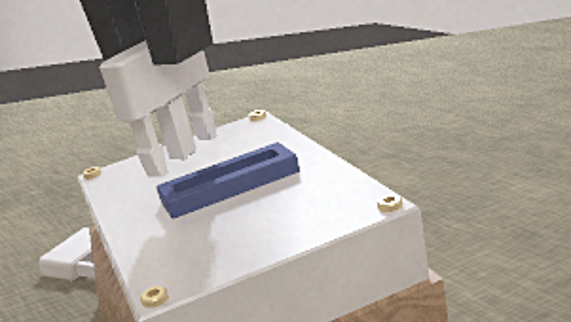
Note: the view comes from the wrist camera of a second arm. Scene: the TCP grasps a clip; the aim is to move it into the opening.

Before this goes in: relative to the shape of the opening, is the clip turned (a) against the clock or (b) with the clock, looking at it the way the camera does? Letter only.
a
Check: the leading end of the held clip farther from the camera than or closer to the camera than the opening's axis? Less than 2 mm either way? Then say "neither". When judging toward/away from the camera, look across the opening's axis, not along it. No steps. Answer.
Farther
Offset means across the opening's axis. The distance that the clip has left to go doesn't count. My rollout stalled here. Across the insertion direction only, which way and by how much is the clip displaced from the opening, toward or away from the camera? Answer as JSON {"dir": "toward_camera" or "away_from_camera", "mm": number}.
{"dir": "away_from_camera", "mm": 6.7}
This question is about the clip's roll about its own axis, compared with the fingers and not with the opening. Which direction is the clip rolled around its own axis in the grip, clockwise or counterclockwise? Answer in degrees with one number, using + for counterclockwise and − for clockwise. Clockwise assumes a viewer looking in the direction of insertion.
0.0
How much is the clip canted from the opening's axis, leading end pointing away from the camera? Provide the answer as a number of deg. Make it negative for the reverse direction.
0.0
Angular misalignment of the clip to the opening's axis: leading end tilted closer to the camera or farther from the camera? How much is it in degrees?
0.0 degrees
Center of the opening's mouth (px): (225, 170)
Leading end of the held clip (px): (183, 155)
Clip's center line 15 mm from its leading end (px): (169, 109)
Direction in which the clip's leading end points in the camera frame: [0.22, 0.86, 0.47]
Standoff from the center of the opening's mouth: 5.6 mm
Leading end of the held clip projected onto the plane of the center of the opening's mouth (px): (188, 171)
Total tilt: 0.0 degrees
